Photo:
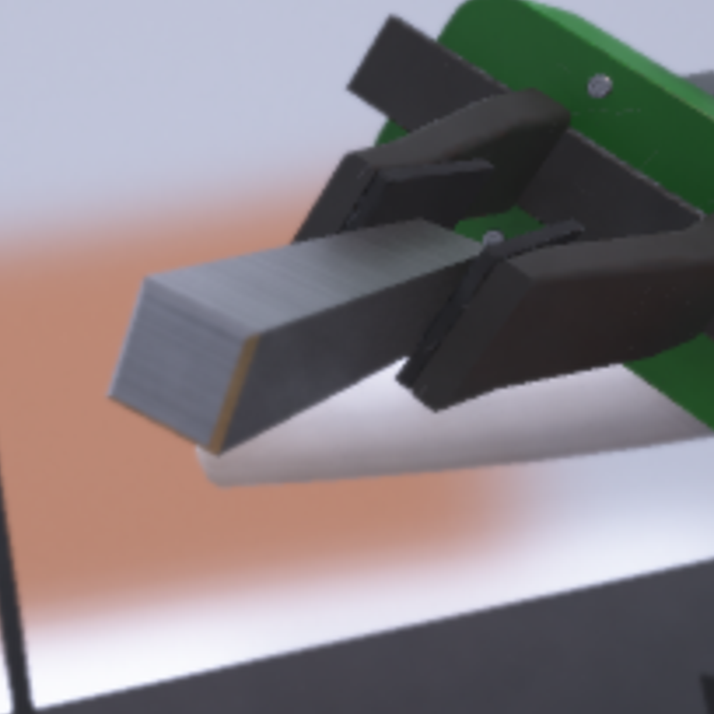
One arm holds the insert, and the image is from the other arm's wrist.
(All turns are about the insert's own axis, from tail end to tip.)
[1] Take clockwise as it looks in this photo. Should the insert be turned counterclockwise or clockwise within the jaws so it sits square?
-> Clockwise

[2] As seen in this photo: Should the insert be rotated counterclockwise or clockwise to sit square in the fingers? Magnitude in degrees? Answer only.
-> 13° clockwise

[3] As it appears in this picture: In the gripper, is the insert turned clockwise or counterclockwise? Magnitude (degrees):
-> 13° counterclockwise
